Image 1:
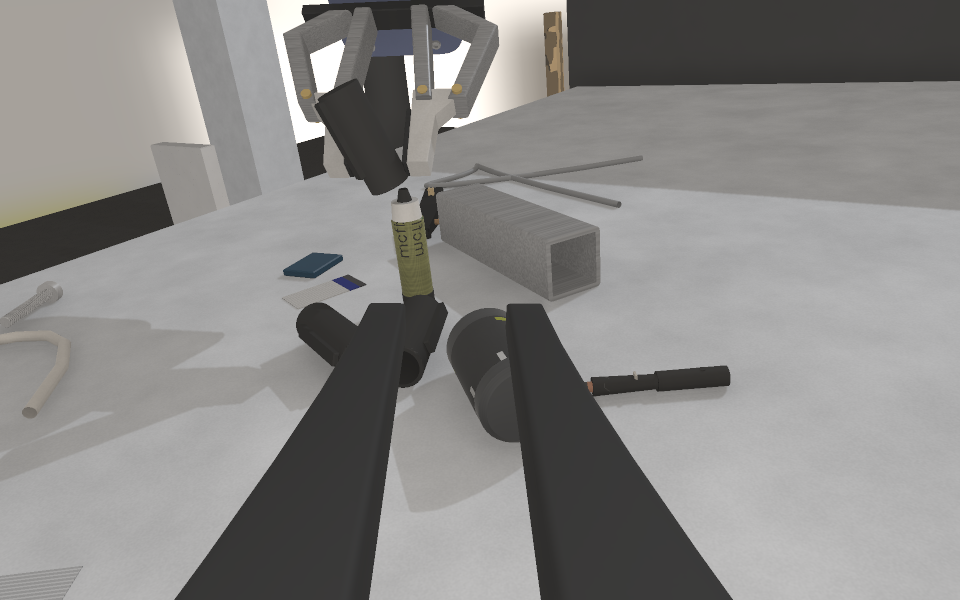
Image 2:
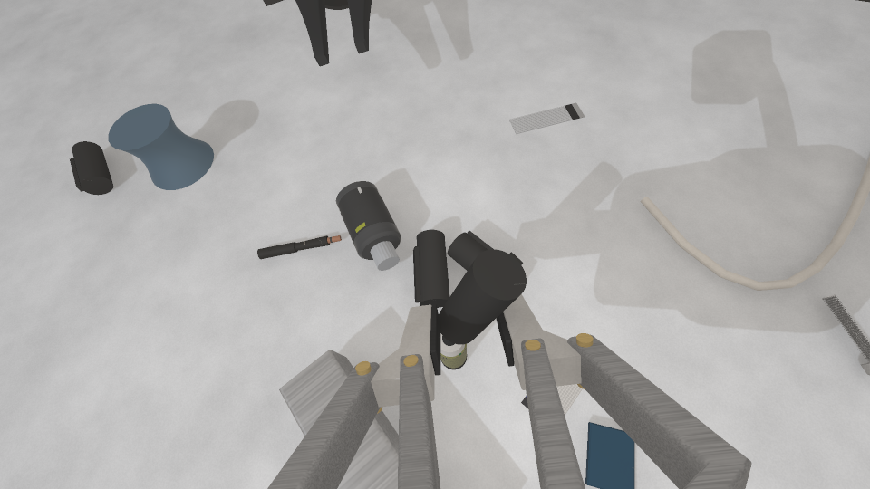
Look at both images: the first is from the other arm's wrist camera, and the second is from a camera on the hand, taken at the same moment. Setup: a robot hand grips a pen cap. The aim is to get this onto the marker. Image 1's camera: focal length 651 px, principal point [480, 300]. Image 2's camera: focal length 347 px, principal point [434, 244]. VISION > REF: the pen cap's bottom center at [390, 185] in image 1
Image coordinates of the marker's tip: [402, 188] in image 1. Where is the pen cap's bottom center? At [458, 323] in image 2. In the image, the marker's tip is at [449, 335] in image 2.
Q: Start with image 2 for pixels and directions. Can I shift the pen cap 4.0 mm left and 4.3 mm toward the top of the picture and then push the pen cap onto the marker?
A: No. That move goes the wrong way. Swing the pen cap's back end 19 degrees left and 7 degrees toward the bottom of the picture, pivoting on its bottom. Shift the pen cap 4.0 mm left and 4.3 mm toward the bottom of the picture. Then guide it straight on.
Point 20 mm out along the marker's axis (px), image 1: [396, 143]
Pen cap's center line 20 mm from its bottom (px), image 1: [367, 143]
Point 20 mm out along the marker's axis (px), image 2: [446, 324]
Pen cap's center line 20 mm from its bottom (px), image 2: [474, 304]
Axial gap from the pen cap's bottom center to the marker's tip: 3.1 mm
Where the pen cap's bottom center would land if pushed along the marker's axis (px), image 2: [458, 325]
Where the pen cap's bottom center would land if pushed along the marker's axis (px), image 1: [391, 192]
